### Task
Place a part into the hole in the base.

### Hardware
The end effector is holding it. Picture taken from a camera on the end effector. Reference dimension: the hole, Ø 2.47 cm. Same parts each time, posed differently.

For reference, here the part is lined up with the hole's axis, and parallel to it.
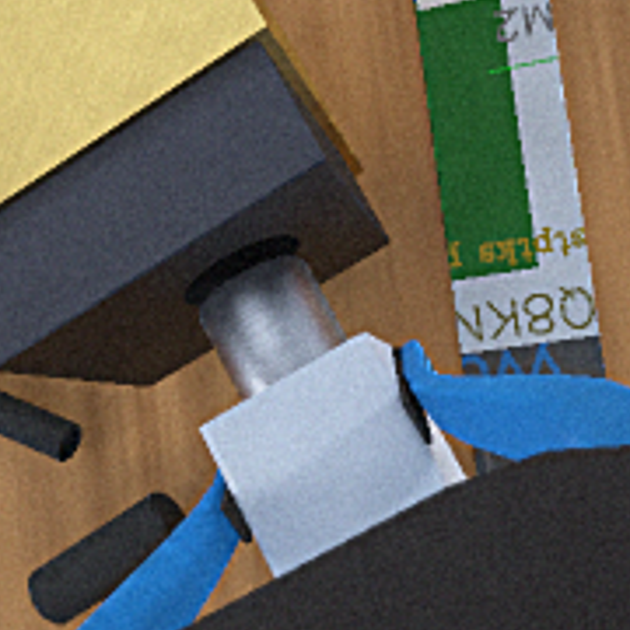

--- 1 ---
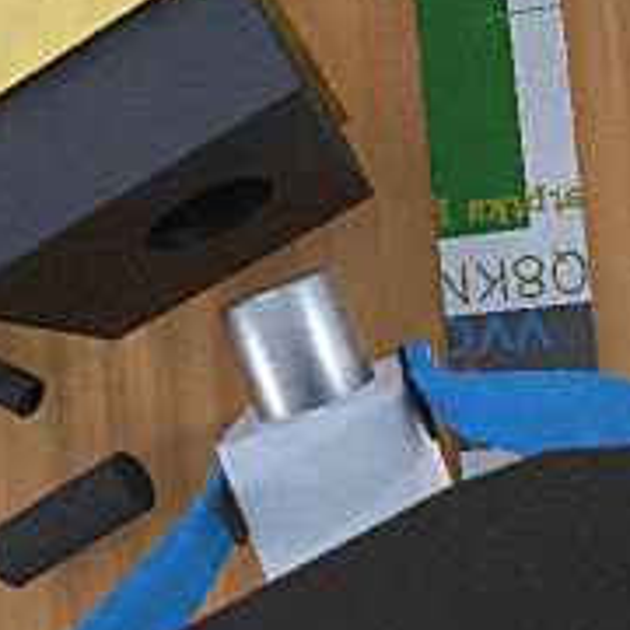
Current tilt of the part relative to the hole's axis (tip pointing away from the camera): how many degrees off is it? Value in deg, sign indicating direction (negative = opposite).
-16
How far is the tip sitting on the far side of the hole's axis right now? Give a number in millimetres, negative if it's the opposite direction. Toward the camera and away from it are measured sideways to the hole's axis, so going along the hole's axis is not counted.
5.1
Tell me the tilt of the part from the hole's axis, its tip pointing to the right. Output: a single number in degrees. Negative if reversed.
6
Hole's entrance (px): (211, 215)
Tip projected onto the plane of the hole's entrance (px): (239, 212)
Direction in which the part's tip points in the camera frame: [-0.34, -0.93, -0.14]

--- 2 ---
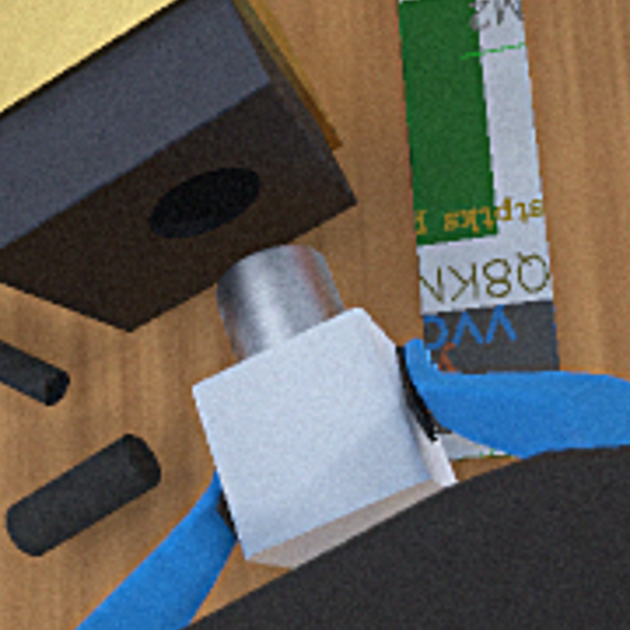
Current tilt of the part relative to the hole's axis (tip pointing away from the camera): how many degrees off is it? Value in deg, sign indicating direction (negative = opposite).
7
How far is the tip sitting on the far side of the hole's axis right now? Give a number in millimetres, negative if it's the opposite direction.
-4.7
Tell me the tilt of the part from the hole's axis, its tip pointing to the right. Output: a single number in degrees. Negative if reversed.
4
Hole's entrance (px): (206, 204)
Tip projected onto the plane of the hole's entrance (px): (225, 183)
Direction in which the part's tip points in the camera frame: [-0.33, -0.87, 0.37]

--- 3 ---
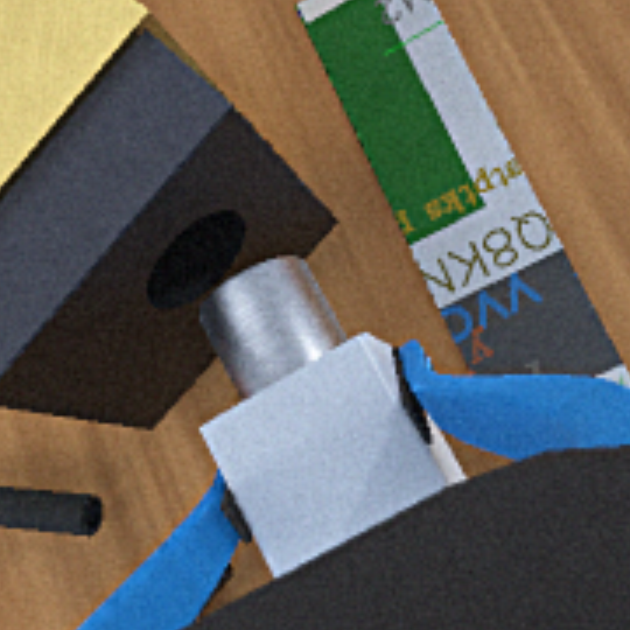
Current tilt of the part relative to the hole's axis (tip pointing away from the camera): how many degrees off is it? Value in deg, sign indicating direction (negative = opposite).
-8
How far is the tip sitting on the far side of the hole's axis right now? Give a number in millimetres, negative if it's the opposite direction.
-1.6
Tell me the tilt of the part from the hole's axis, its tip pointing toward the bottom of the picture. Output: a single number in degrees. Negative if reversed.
-17
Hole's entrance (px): (197, 261)
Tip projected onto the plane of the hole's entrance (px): (207, 245)
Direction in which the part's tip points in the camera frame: [-0.47, -0.87, 0.17]

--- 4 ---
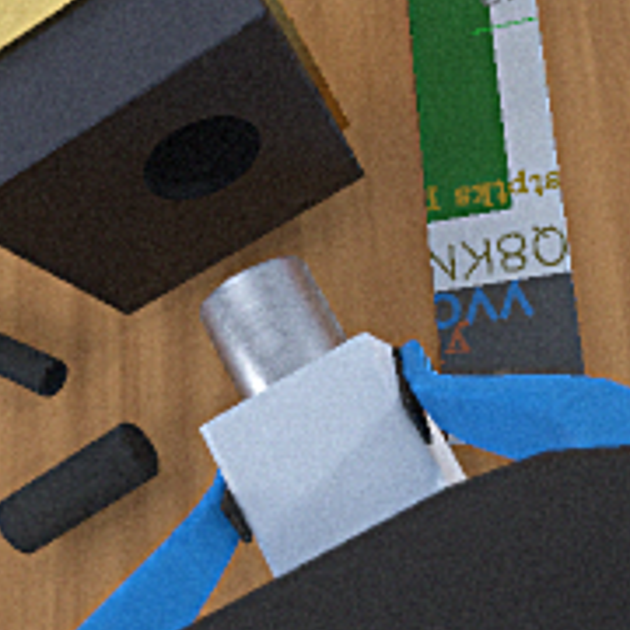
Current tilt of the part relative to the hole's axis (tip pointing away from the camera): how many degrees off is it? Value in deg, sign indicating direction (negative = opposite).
-10
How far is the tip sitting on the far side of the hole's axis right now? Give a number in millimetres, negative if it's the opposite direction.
1.8
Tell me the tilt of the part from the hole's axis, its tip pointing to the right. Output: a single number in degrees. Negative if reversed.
-3
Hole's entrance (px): (202, 160)
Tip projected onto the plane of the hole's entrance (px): (196, 169)
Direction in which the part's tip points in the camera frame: [-0.47, -0.87, 0.17]

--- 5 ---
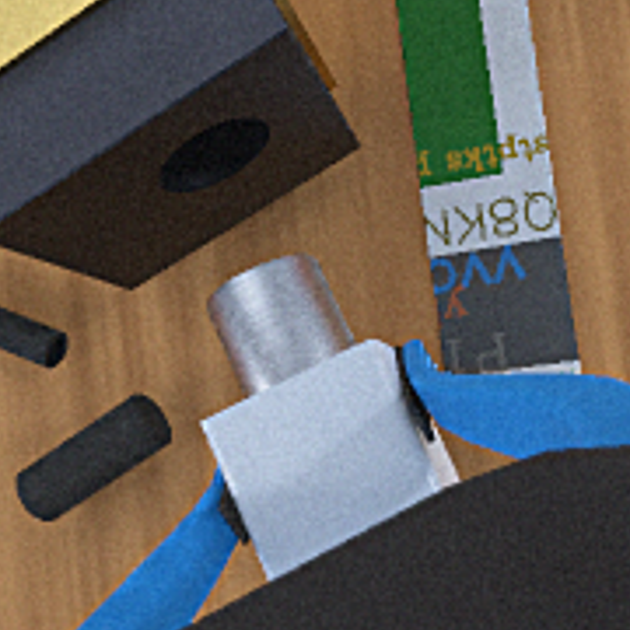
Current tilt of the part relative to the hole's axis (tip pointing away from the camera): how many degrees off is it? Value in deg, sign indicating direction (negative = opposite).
-2
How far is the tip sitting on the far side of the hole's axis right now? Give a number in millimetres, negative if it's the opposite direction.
-5.8
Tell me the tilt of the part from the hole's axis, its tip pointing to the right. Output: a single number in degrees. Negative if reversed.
4
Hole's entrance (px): (215, 156)
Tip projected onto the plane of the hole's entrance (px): (192, 154)
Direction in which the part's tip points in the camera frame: [-0.41, -0.90, 0.15]
